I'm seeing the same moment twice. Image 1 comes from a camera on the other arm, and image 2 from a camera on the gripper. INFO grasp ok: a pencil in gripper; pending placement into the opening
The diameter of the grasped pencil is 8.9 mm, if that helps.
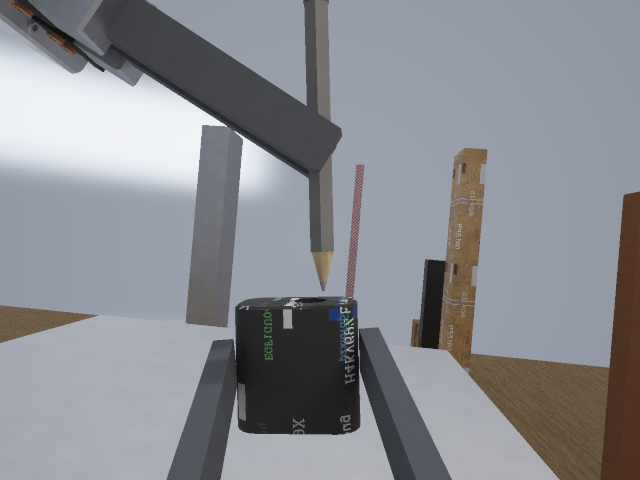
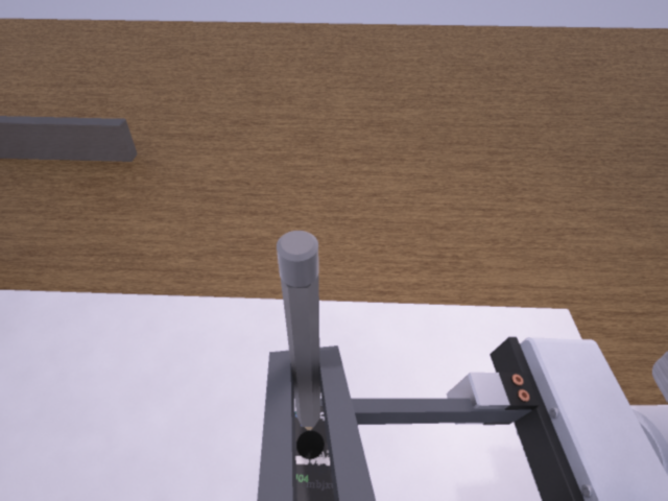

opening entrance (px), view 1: [310, 300]
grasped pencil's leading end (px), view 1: [323, 291]
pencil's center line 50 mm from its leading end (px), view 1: [319, 144]
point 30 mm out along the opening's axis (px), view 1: [307, 212]
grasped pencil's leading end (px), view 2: [309, 429]
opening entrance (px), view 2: [310, 444]
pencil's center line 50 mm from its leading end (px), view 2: [305, 370]
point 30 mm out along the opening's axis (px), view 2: [307, 414]
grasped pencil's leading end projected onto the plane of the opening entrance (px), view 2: [309, 432]
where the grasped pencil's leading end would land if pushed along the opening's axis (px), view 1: [323, 300]
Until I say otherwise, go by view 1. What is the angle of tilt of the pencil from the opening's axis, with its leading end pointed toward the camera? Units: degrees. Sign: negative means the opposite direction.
0
